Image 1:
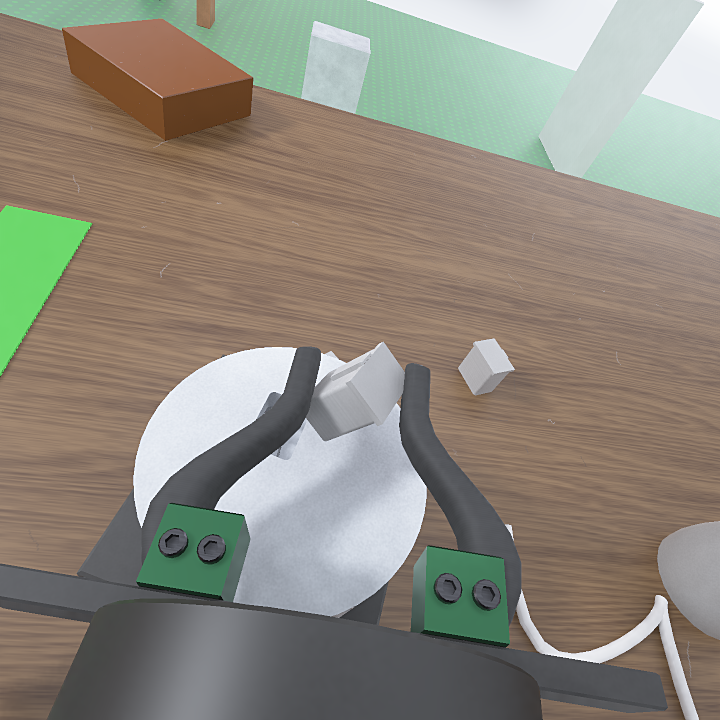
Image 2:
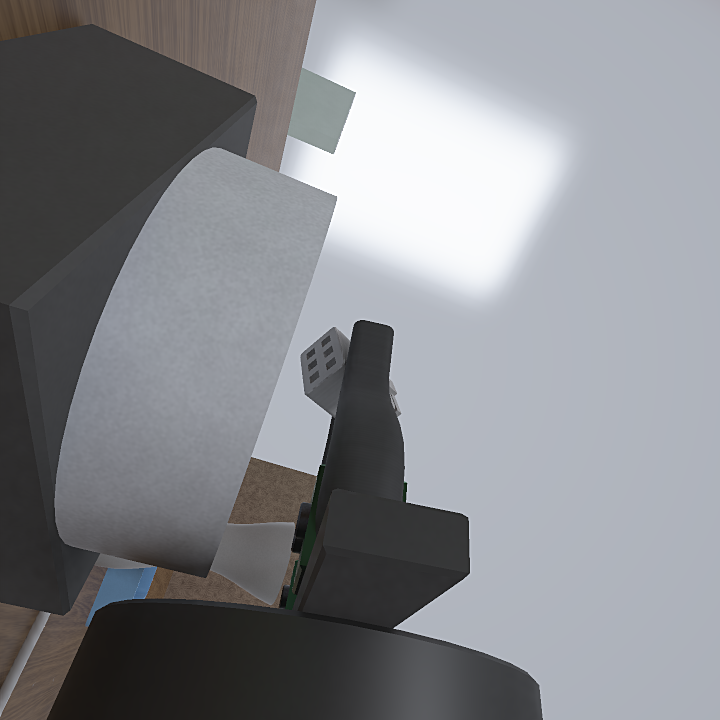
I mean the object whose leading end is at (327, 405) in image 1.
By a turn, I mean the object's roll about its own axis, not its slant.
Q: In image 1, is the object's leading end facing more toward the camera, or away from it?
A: Away
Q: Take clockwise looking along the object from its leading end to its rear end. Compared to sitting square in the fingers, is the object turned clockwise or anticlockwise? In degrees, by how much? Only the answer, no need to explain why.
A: 26° anticlockwise
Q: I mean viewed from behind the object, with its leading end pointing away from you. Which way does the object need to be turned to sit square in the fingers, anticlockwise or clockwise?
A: Anticlockwise
